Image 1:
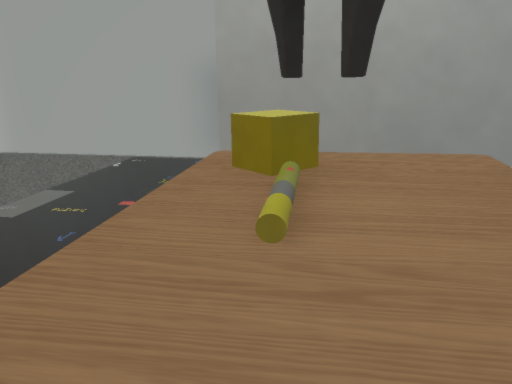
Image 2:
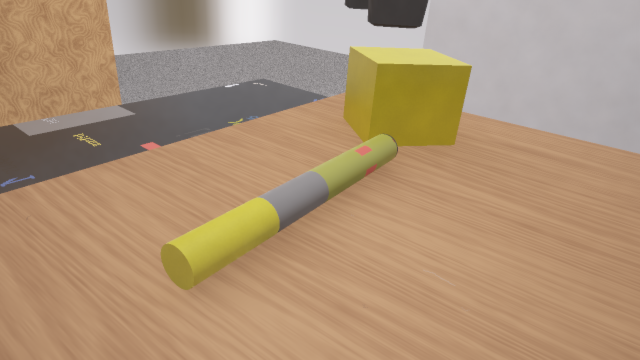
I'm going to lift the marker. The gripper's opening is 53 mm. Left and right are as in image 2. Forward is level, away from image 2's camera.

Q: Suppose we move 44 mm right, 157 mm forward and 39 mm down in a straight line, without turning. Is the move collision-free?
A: No.
